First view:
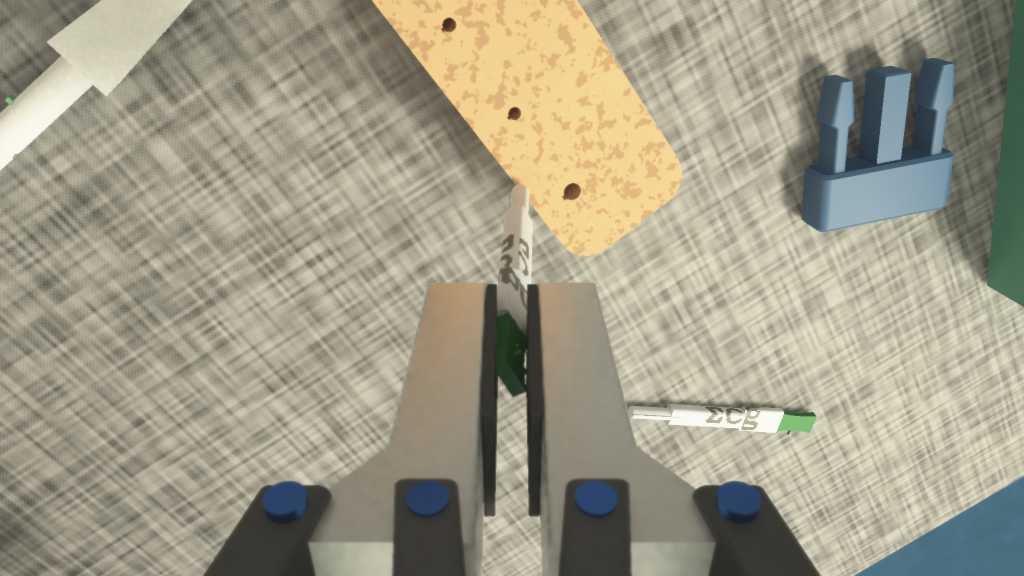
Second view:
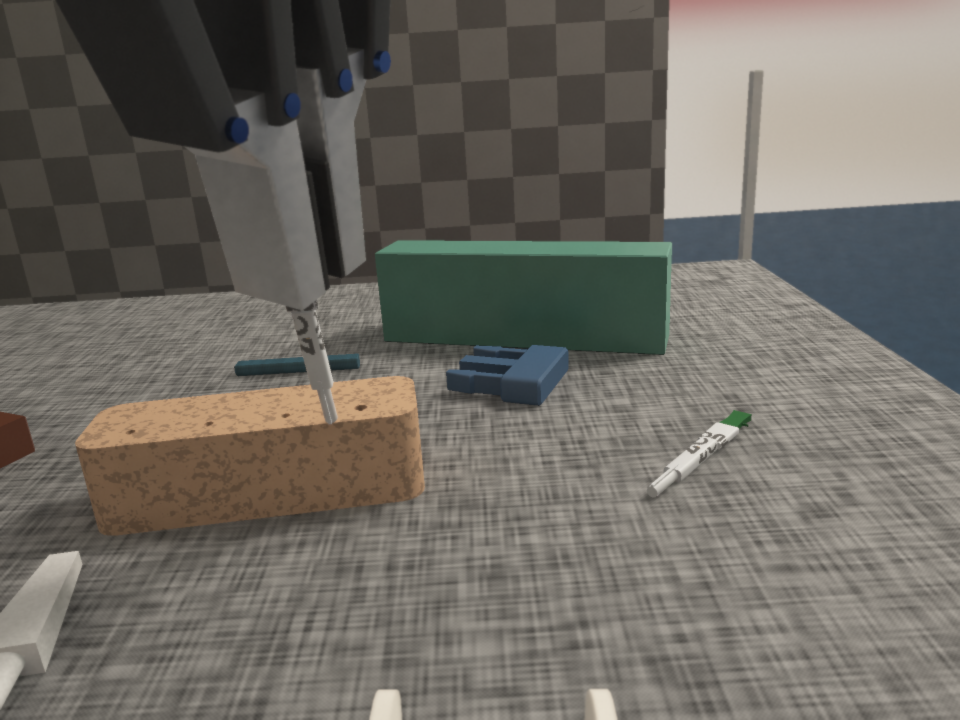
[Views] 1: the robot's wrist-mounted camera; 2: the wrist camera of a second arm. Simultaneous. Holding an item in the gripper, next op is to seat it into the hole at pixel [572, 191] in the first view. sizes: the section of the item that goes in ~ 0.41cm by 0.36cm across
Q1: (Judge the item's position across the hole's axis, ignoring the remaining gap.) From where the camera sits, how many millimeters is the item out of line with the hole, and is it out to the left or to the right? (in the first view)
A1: 11.6 mm, to the left
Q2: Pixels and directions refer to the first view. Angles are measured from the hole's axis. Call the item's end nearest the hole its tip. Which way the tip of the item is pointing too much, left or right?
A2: It points too much to the right.
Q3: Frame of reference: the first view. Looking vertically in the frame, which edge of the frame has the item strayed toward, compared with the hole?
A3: The top edge
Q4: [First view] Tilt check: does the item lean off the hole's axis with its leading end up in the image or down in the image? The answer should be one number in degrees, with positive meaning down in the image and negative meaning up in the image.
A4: -6
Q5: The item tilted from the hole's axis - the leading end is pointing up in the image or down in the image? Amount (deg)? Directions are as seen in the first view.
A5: Up, 6°
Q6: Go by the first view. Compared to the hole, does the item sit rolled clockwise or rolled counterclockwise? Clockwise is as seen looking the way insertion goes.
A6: Clockwise
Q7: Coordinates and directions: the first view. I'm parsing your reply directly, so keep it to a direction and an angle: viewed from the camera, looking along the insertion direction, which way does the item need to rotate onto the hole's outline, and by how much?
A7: counterclockwise 7°
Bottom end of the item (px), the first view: (520, 191)
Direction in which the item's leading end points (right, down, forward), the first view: [0.03, -0.53, 0.85]
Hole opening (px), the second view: (360, 407)
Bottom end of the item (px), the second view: (331, 419)
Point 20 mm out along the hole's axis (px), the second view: (352, 342)
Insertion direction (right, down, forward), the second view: [0.06, 0.93, 0.35]
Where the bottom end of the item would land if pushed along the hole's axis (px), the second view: (331, 423)
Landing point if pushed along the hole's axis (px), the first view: (519, 189)
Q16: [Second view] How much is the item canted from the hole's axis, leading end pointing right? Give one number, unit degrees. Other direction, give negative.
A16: 5
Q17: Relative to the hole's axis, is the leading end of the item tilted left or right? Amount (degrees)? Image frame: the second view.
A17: Right, 5°
